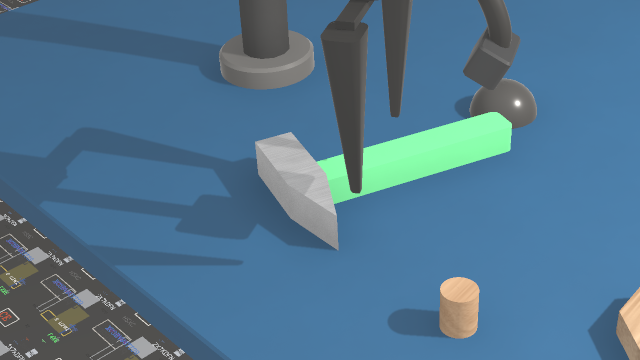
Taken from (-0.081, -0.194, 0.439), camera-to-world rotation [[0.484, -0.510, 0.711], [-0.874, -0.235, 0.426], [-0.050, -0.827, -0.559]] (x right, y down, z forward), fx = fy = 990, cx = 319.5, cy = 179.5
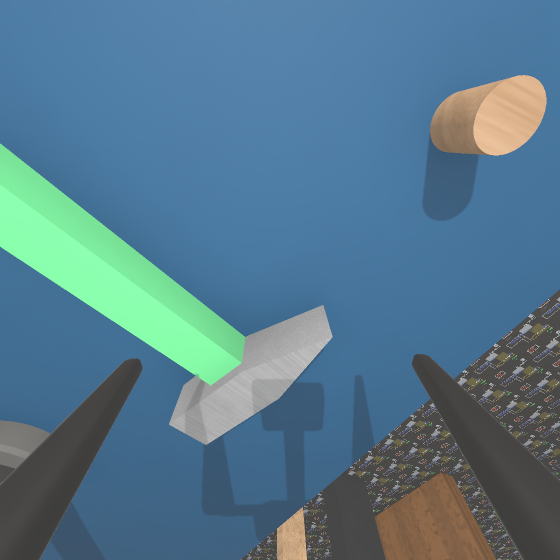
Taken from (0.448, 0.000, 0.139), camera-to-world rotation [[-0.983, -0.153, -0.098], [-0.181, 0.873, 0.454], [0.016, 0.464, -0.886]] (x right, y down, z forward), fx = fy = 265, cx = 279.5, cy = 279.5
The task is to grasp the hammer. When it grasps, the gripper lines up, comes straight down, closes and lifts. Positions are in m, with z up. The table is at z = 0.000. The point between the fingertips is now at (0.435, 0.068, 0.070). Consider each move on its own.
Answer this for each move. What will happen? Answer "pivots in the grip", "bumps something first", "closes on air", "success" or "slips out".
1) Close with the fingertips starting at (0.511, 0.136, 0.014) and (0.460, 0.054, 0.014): pivots in the grip
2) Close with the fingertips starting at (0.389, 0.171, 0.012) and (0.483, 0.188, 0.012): slips out
